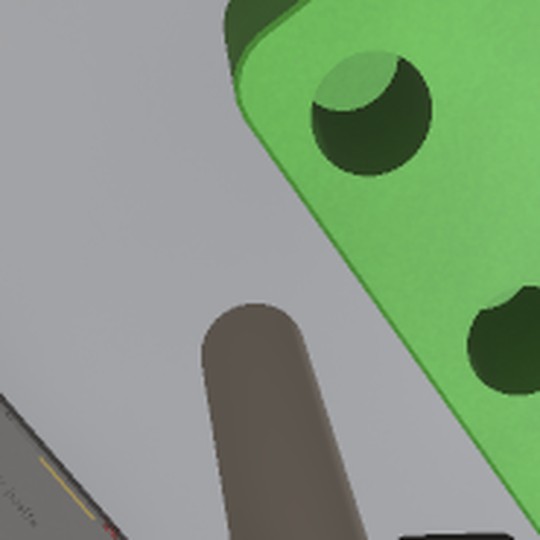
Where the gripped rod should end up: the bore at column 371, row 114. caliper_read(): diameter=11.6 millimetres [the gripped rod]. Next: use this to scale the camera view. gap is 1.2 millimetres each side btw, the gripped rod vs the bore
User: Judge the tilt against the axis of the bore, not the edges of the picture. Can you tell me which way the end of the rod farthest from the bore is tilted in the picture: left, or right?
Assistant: Right
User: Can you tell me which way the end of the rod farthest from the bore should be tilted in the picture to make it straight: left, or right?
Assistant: Left
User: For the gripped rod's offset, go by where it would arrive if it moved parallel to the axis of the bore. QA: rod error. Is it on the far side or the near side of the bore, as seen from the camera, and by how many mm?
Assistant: Far side, 15.2 mm
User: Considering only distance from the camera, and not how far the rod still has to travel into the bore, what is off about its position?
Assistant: It is too far from the camera
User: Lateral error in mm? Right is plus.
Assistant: -19.7 mm
